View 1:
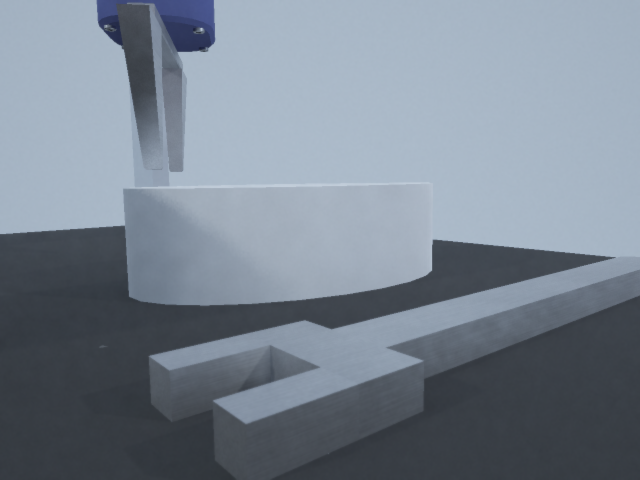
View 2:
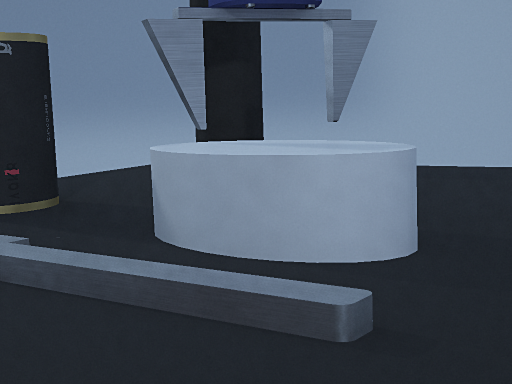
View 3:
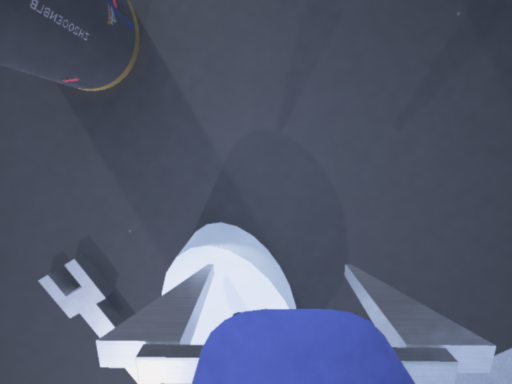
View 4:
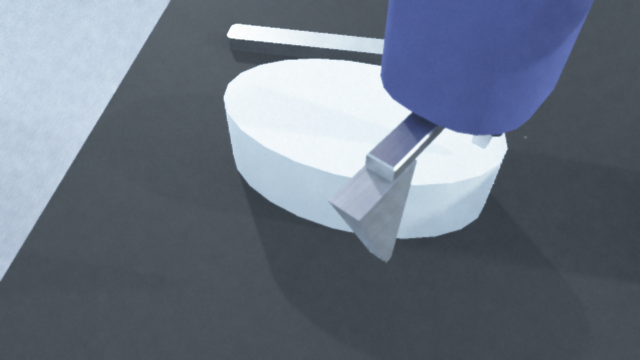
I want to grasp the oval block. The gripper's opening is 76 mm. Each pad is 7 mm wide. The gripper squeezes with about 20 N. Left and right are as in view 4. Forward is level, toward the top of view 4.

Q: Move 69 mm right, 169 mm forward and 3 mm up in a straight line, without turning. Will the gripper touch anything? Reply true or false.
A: false
